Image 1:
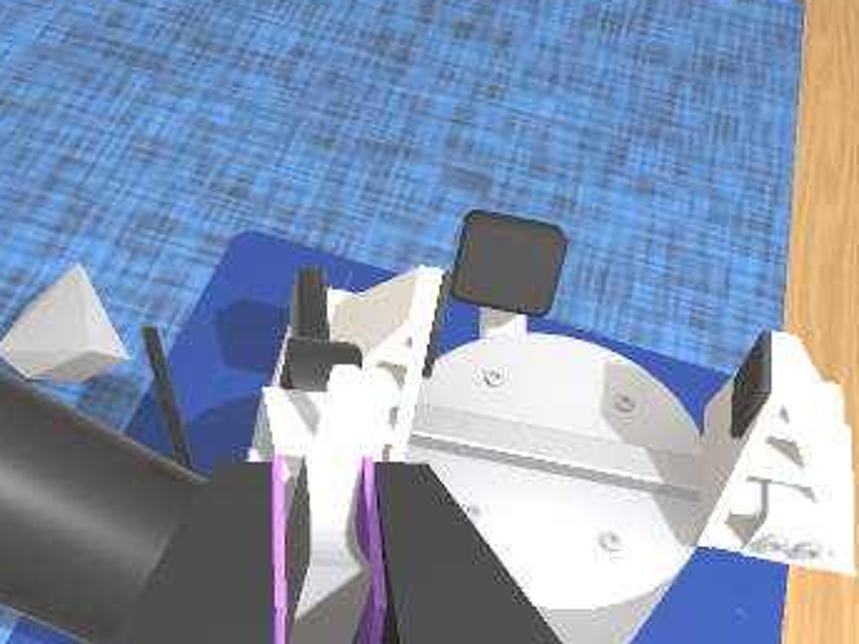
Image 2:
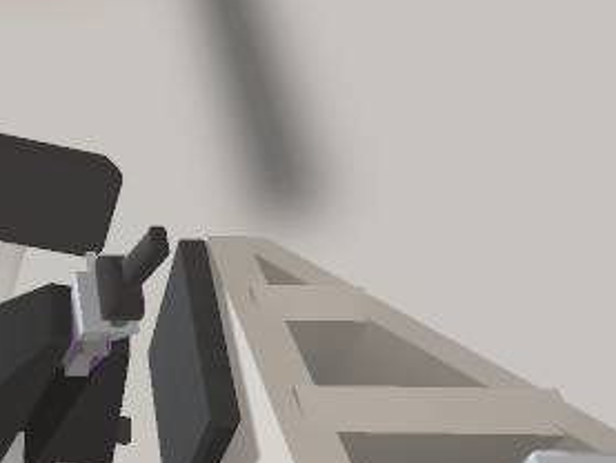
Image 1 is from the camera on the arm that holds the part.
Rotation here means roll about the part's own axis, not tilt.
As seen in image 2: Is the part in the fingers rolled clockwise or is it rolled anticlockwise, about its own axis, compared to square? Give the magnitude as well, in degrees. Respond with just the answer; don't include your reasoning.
anticlockwise, 8°
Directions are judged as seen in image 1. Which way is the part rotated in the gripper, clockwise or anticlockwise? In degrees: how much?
clockwise, 8°
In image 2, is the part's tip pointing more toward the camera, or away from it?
toward
